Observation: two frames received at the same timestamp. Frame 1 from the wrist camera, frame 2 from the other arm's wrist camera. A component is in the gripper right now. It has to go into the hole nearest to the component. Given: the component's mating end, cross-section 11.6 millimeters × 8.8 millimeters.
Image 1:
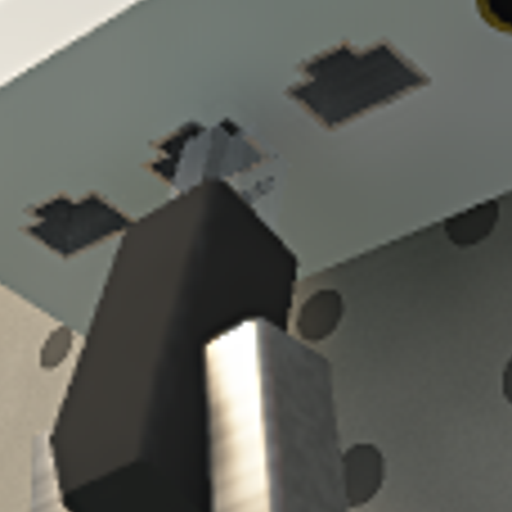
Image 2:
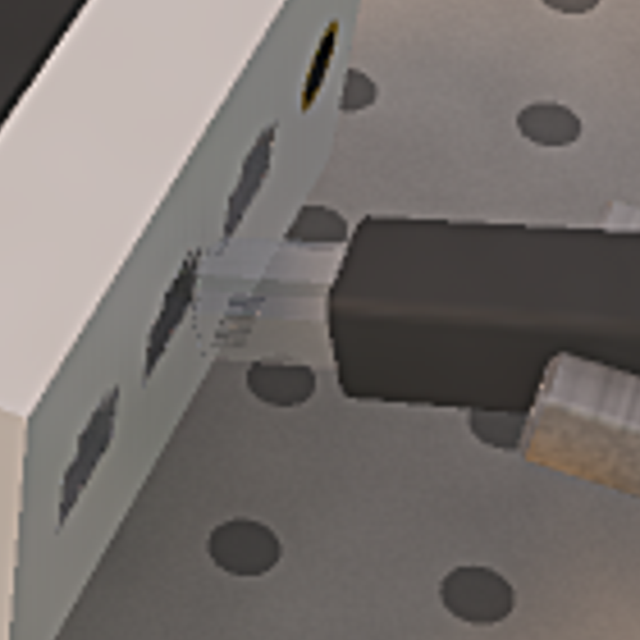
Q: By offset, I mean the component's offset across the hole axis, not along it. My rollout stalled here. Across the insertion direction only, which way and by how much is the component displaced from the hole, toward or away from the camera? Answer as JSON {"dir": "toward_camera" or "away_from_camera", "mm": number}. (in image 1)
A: {"dir": "toward_camera", "mm": 3.0}
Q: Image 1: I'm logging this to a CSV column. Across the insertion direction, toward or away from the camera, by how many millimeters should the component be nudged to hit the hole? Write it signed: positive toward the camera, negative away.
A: -3.0
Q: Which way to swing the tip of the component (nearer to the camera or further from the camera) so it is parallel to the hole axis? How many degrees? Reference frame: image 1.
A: 15° nearer
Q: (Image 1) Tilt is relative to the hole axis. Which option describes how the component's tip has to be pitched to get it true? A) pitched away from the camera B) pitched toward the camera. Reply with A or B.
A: B
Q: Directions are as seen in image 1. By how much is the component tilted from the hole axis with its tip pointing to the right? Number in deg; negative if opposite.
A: 8
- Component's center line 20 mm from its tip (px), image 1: (202, 277)
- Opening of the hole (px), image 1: (207, 161)
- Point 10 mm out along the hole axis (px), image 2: (261, 347)
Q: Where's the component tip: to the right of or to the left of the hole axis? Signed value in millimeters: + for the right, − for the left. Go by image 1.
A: 2.9
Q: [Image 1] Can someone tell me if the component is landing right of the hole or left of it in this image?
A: It's landing right of it.
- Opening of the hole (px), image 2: (171, 315)
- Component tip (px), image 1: (232, 165)
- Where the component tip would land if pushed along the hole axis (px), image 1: (232, 146)
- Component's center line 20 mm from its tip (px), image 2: (399, 310)
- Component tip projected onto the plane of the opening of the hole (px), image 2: (187, 287)
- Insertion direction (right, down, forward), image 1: [0.09, -0.71, 0.69]
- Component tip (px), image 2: (212, 296)
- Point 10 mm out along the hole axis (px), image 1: (203, 230)
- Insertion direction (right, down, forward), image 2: [-0.88, -0.36, 0.30]
